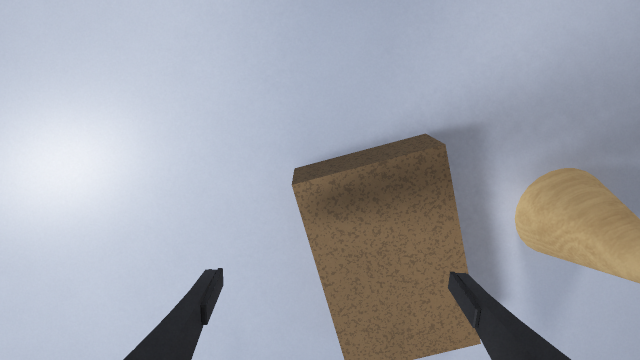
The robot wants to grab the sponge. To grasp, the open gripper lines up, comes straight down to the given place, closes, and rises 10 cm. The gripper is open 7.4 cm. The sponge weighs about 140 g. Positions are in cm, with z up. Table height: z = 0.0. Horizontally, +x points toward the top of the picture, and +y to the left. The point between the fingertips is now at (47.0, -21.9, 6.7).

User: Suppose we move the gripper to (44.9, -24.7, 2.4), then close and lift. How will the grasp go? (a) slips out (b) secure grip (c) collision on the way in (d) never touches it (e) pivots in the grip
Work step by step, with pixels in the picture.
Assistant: Open fingertips: (310, 269) and (472, 271)
Their height above the table: 2.4 cm
Way in: clear.
The fingers overlap it by 0.3 cm from their tips.
Width at the pads: 6.8 cm
Once gripped, the pads press on it about 15° from head-on.
Weight: about 140 g
Center of mass: (386, 255), 0.2 cm horizontally from the middle of where it's gripped
The pads can hold that.
Answer: b
